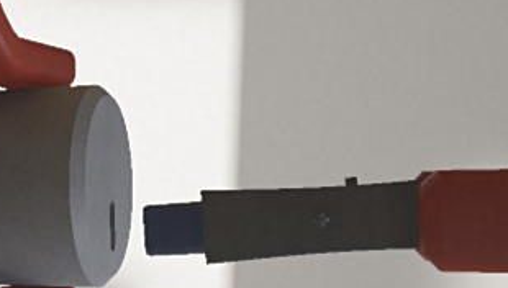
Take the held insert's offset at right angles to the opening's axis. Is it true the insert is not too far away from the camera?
Yes
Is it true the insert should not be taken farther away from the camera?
No
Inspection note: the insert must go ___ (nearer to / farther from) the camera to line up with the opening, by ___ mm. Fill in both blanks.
Farther from, 2.7 mm
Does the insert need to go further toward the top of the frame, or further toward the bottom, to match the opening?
Further toward the top
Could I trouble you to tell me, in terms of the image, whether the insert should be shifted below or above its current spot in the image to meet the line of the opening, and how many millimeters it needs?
Above, 0.8 mm
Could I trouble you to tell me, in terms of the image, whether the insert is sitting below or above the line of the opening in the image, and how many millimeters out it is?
Below, 0.8 mm
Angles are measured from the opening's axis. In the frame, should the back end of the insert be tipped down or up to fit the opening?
down
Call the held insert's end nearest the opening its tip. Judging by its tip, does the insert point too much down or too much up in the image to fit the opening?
down
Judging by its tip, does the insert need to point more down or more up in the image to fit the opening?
up
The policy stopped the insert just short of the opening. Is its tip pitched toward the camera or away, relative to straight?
Its tip is pitched away from the camera.
